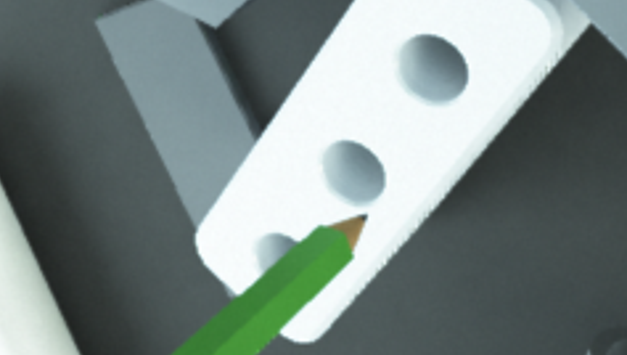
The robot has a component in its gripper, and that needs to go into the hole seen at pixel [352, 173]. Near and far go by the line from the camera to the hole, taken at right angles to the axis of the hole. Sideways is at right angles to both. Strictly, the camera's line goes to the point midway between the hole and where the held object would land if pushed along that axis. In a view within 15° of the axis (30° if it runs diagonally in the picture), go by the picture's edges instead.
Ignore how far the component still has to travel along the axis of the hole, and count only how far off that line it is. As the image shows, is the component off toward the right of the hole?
Yes

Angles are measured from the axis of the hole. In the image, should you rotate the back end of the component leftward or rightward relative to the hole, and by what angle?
Rightward, 2°

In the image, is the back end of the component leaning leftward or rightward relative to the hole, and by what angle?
Leftward, 2°

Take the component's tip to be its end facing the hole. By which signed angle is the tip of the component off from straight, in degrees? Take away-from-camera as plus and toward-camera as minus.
+2°

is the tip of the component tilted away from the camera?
yes

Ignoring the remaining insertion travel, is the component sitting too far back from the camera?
No.
